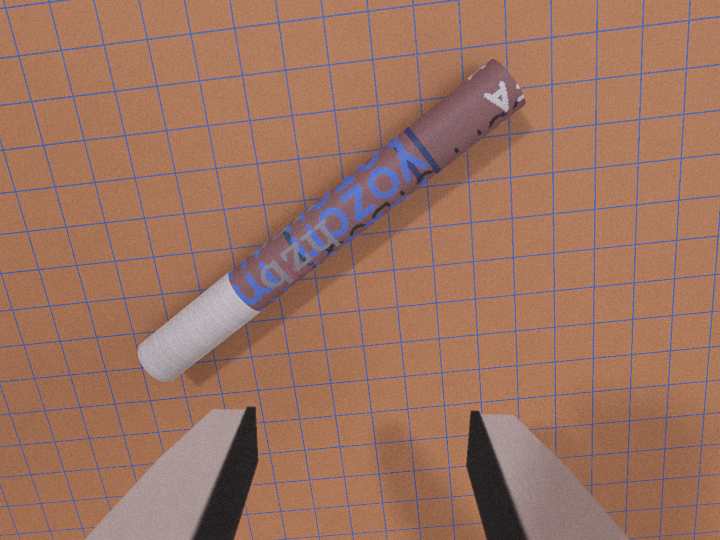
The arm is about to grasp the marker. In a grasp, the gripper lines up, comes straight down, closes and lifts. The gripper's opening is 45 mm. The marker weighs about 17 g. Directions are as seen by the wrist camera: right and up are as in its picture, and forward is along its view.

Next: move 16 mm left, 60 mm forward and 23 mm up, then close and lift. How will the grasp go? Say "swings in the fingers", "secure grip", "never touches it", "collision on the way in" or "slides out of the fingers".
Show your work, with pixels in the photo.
Open fingertips: [242, 306] and [380, 308]
Their height above the table: 6 mm
Way in: a finger hits the marker at [229, 308].
Answer: collision on the way in
